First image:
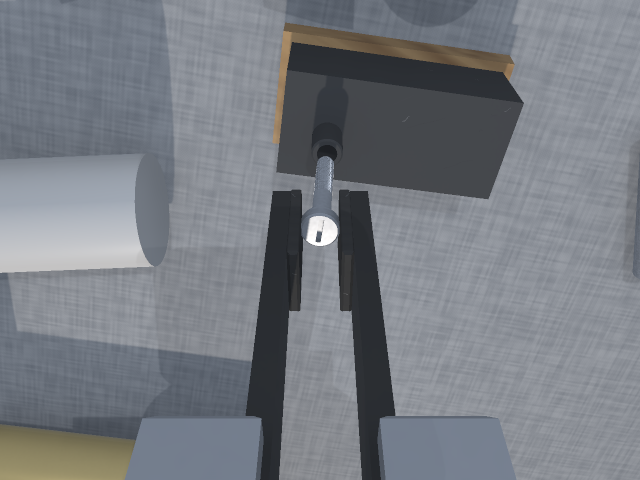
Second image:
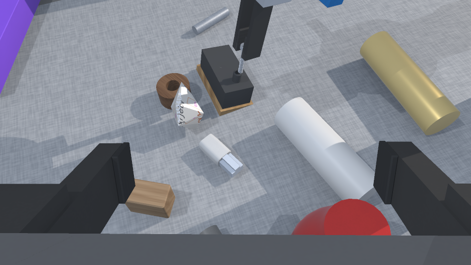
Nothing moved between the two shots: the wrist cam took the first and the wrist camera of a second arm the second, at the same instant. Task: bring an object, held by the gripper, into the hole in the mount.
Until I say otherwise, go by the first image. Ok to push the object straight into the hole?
Not yet. Swing the object's back end 2° away from the camera, pivoting on its tip. Move the object 2.3 mm towards the camera. Then push it straight in.
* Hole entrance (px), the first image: (327, 154)
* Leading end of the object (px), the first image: (325, 163)
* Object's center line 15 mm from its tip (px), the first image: (322, 195)
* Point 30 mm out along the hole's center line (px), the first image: (326, 229)
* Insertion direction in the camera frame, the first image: [0.02, -0.59, 0.80]
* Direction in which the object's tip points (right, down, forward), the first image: [0.05, -0.56, 0.83]
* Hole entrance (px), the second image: (237, 72)
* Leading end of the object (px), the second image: (240, 71)
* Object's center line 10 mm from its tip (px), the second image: (242, 63)
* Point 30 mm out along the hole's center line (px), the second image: (243, 43)
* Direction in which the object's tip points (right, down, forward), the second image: [-0.12, 0.56, 0.82]
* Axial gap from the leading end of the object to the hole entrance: 0.2 mm
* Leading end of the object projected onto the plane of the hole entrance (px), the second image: (240, 71)
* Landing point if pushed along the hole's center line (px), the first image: (325, 163)
